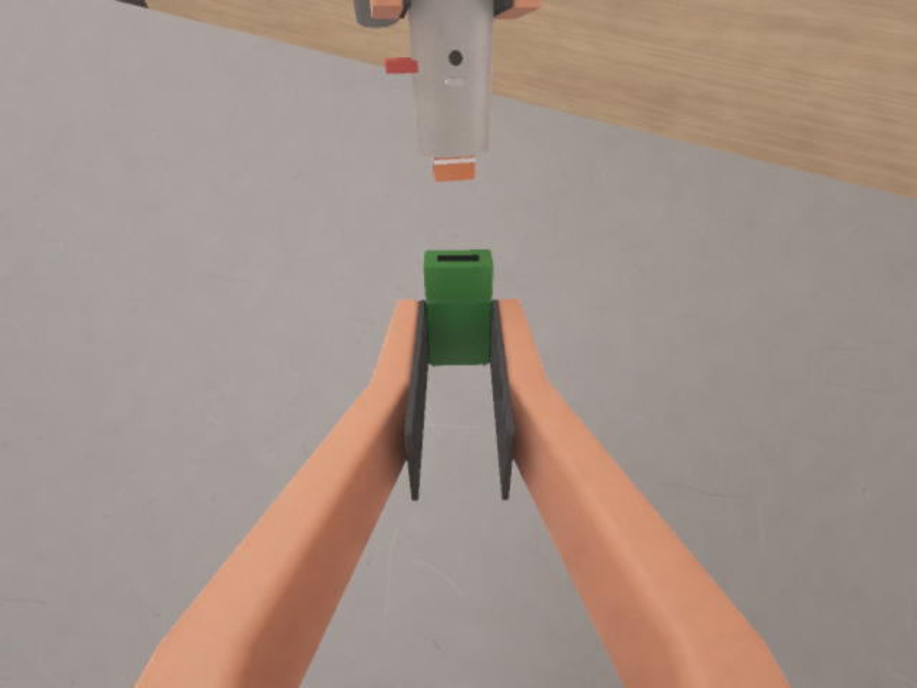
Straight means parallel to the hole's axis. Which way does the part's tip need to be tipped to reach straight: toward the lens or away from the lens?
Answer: Toward the lens, by 6°.
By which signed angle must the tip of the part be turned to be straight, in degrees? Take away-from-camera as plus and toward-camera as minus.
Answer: -6°
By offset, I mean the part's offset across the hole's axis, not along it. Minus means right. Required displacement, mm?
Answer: -0.7 mm
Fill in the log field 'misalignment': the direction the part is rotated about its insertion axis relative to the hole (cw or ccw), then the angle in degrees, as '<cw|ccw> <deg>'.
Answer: ccw 8
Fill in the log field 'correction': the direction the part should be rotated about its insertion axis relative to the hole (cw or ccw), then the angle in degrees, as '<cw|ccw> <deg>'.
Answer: cw 8
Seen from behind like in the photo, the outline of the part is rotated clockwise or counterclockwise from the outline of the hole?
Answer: counterclockwise
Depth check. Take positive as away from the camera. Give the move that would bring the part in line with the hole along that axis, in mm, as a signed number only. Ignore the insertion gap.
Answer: -11.3
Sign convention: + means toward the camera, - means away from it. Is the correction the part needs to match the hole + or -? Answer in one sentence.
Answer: The correction is +.
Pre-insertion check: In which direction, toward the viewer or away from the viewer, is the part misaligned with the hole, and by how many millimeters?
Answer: Away from the viewer, 11.3 mm
